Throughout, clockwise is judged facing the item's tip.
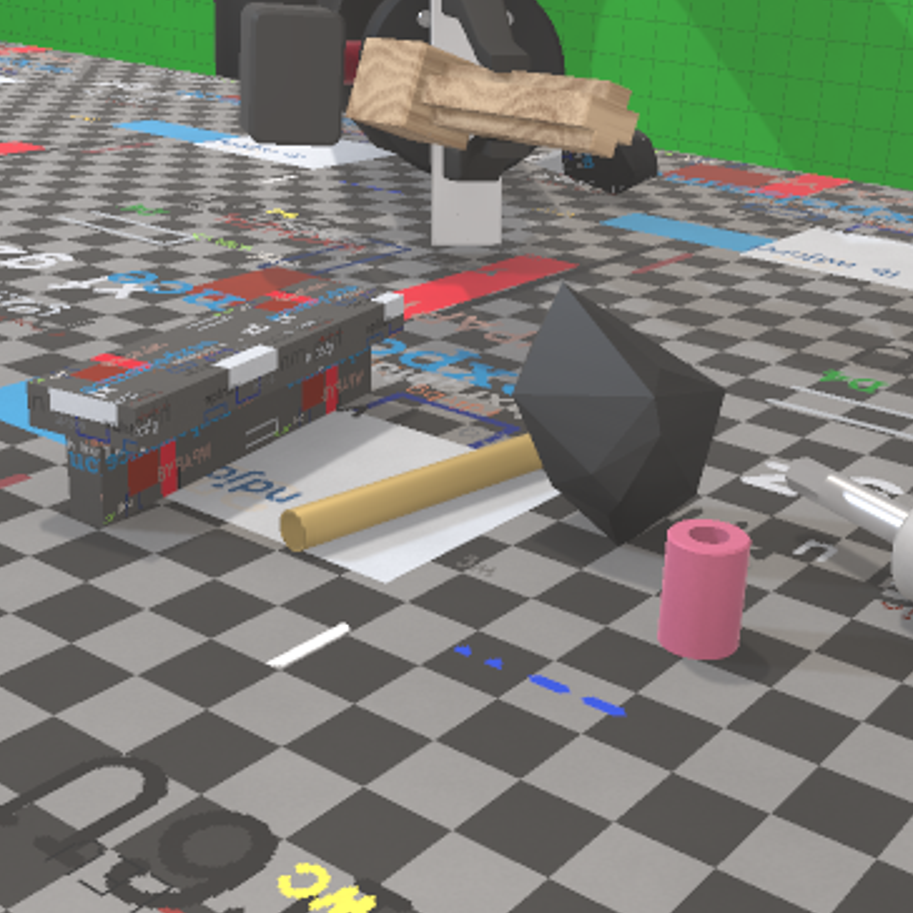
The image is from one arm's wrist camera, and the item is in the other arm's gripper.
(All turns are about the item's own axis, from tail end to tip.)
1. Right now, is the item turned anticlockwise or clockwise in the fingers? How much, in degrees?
20° clockwise
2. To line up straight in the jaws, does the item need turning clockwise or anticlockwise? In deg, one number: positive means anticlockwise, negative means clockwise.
+20
